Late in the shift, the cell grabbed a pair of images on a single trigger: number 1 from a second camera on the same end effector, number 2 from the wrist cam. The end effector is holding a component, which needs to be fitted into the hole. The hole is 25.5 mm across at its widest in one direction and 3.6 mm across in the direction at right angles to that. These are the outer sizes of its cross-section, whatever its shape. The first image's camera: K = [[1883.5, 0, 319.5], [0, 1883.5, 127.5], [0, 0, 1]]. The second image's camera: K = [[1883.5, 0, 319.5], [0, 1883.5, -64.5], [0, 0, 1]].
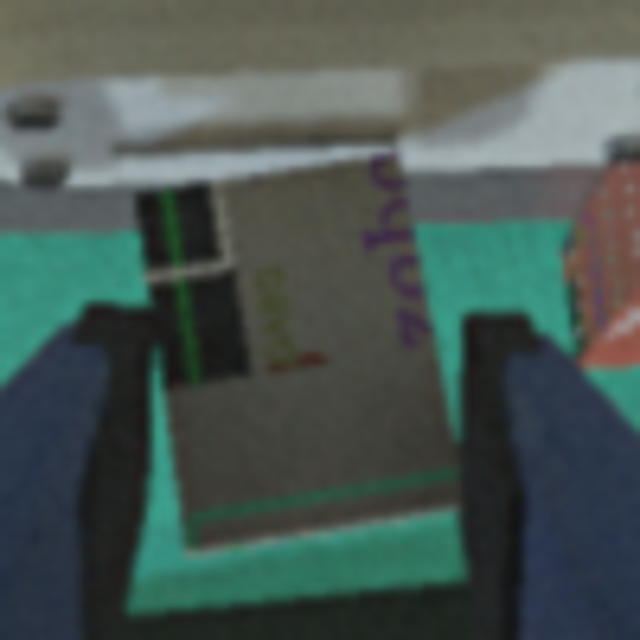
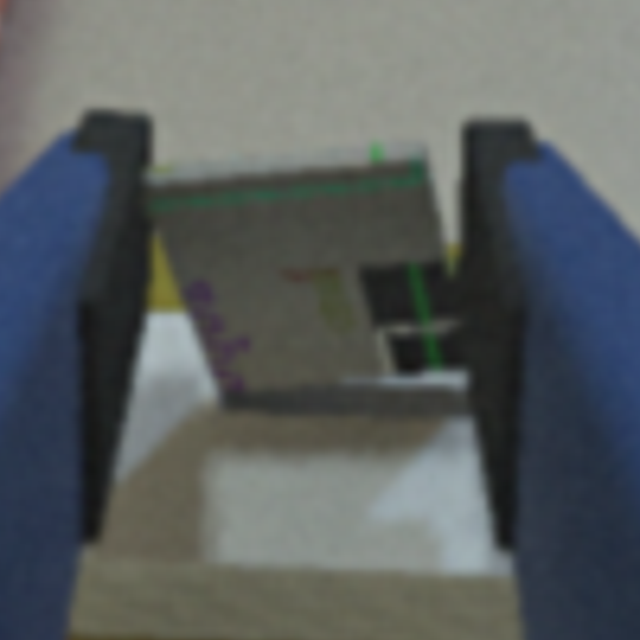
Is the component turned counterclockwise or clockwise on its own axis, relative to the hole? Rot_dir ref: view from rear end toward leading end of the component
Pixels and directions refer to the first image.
Counterclockwise
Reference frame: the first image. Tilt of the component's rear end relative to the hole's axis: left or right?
Right
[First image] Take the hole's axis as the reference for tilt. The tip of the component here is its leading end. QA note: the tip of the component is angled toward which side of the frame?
Left
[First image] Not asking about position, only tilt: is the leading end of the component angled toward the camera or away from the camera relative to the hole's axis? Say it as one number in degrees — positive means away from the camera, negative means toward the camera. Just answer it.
-1
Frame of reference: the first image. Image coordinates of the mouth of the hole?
(256, 145)
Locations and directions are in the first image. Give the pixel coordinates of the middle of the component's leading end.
(266, 174)
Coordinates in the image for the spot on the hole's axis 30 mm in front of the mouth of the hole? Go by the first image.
(278, 481)
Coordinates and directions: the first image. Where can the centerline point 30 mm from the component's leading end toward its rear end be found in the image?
(323, 508)
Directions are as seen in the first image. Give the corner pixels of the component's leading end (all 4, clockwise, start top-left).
(132, 192), (399, 149), (397, 157), (134, 199)
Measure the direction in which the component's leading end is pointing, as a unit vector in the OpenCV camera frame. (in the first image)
[-0.17, -0.93, 0.33]
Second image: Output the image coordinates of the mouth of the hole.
(352, 399)
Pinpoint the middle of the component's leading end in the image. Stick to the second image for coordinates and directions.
(342, 373)
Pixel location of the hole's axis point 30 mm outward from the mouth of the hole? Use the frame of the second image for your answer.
(330, 209)
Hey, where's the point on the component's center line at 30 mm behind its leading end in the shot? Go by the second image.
(284, 176)
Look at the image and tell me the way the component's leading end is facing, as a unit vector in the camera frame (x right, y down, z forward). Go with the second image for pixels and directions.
[0.17, 0.70, 0.69]
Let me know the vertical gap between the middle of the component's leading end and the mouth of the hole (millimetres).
2.3 mm
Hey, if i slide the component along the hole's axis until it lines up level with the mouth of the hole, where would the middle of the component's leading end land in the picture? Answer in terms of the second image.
(344, 386)
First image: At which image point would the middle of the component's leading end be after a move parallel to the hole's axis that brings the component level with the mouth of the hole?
(264, 149)
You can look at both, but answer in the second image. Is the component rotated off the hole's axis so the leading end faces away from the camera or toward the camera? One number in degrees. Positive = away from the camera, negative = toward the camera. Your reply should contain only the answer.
-1
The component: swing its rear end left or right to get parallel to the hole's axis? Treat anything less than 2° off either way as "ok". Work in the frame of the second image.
Right
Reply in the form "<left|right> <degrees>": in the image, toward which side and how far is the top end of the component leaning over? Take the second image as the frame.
left 5
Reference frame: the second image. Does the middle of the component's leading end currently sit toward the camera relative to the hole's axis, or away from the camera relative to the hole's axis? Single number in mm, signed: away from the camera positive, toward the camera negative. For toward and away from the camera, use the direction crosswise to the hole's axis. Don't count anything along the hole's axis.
1.5
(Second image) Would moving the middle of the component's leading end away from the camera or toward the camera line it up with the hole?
Toward
